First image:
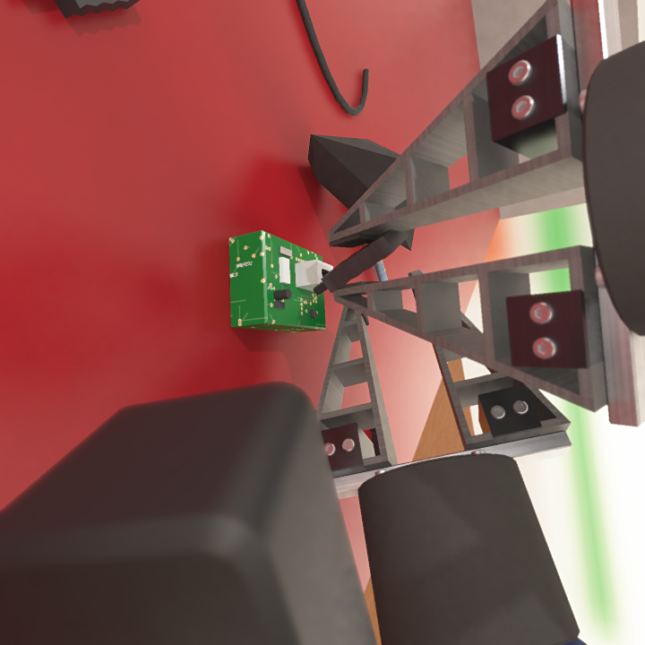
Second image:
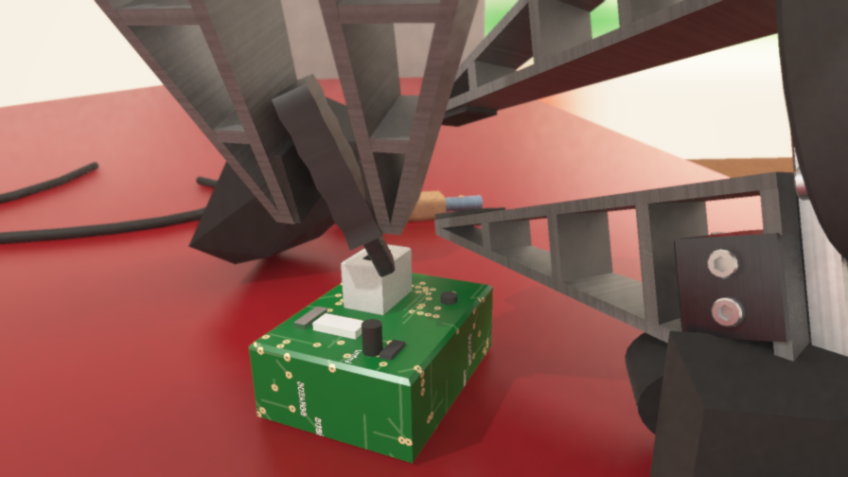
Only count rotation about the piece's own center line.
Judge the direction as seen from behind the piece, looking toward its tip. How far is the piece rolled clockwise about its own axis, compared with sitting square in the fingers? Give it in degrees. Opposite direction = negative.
-26
